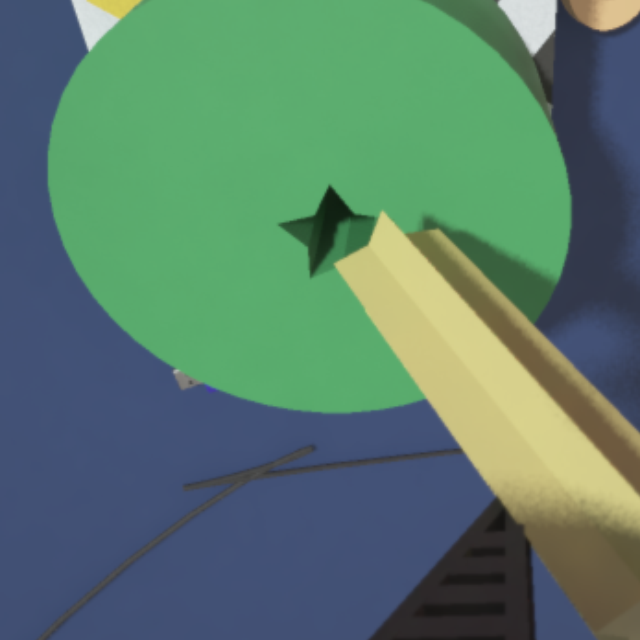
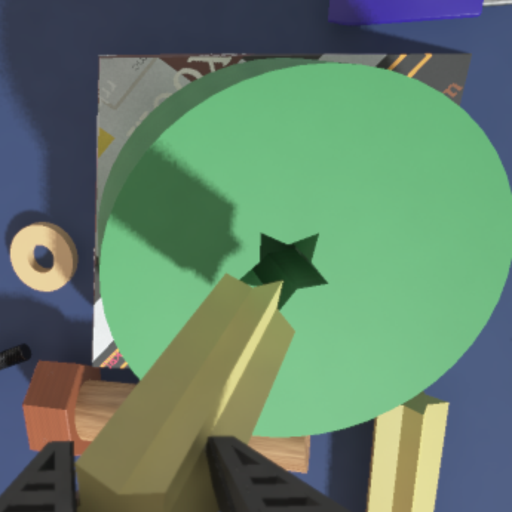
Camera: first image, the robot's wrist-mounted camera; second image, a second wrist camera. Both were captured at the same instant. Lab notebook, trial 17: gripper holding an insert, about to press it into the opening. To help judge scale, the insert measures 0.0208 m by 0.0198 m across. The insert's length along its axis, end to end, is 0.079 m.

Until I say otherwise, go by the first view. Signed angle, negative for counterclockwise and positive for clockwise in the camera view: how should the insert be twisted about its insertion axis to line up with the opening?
2.1°
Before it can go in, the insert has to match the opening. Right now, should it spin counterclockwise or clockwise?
clockwise
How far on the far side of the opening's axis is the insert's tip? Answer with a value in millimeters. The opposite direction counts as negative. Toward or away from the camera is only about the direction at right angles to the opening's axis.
-7
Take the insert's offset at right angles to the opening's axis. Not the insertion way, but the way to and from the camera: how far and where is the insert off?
7 mm too close to the camera
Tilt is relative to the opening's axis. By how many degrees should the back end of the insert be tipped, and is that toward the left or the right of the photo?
24.9°, toward the left.
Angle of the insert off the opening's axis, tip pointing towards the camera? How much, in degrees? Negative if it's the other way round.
-7.2
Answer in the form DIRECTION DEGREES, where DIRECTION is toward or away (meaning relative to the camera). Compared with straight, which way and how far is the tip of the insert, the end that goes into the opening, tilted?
away 7.2
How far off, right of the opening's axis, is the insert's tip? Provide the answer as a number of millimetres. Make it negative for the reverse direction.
11
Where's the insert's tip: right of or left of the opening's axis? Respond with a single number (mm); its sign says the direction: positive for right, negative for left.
11
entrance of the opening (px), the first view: (338, 237)
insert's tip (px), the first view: (390, 261)
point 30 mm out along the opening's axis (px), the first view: (320, 330)
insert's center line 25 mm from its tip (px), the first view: (450, 334)
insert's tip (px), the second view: (250, 310)
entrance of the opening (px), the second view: (284, 269)
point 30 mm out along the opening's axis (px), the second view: (325, 318)
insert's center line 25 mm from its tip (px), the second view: (223, 356)
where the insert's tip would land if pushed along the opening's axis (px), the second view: (235, 285)
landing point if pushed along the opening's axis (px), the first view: (394, 215)
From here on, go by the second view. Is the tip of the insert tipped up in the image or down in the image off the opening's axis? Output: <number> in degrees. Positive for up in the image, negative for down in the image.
1.2
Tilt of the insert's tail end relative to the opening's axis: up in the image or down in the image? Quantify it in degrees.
1.2° down
